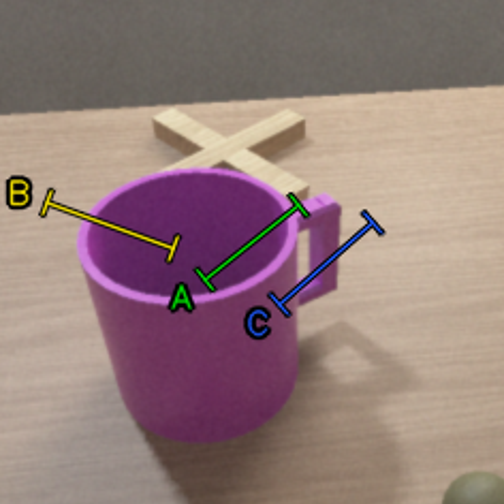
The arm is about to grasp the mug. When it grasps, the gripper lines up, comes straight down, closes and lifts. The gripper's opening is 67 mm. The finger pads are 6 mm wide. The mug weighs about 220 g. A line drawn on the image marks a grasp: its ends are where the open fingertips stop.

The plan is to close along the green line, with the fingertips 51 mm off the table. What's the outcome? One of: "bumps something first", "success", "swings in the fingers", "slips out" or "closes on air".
success
